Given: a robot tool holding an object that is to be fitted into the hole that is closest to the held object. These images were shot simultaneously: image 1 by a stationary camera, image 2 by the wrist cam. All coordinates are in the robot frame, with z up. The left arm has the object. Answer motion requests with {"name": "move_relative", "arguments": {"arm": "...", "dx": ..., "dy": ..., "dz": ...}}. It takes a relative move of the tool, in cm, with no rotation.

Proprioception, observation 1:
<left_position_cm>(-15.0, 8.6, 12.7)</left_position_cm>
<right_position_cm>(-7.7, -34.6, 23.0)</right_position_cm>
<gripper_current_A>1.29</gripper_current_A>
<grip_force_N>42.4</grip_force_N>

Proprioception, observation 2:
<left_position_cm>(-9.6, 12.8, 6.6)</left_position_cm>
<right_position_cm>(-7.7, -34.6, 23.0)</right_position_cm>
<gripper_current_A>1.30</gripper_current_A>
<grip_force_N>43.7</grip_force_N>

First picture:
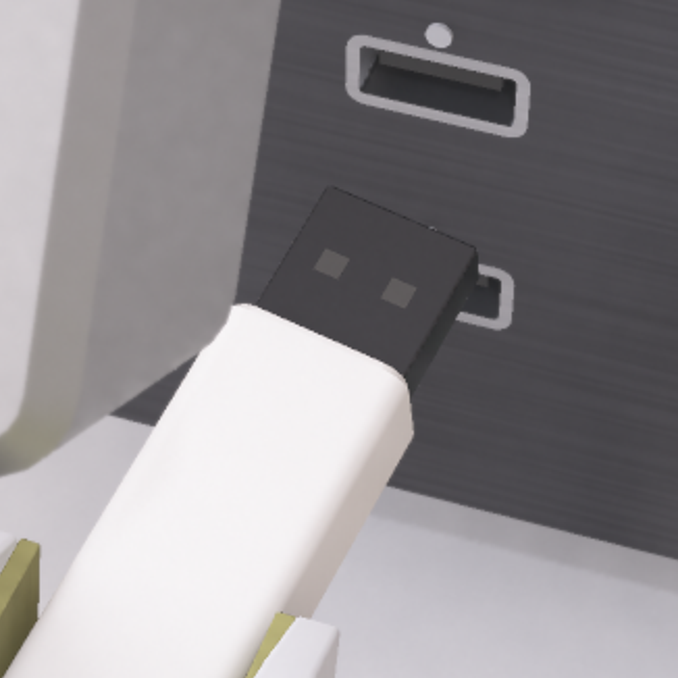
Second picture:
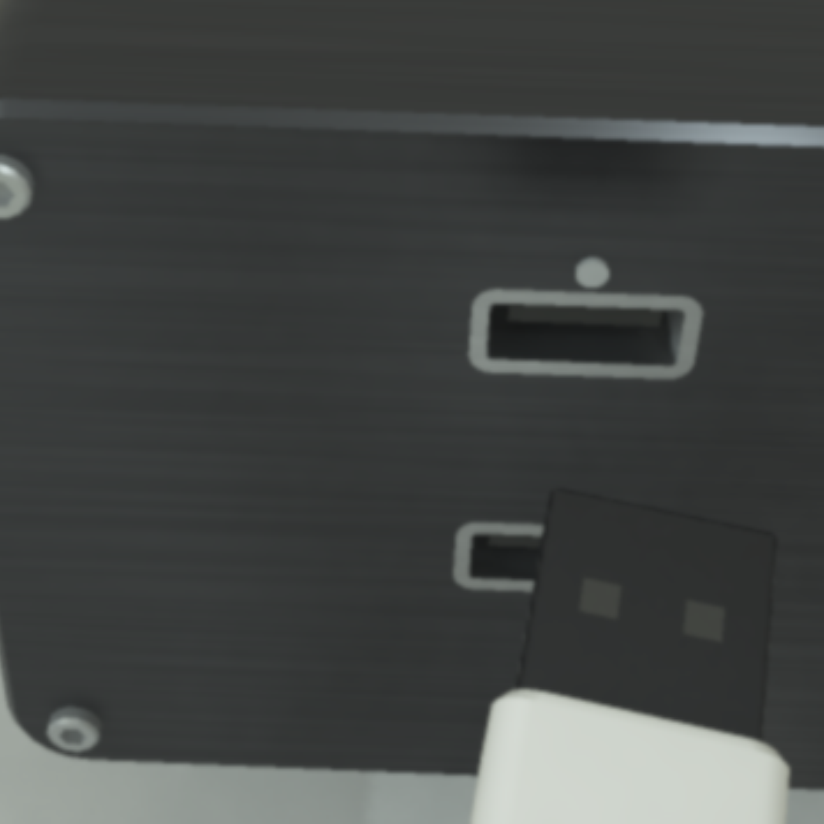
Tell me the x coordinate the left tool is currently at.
-9.6 cm
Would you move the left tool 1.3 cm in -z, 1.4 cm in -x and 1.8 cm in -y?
{"name": "move_relative", "arguments": {"arm": "left", "dx": -1.4, "dy": -1.8, "dz": -1.3}}
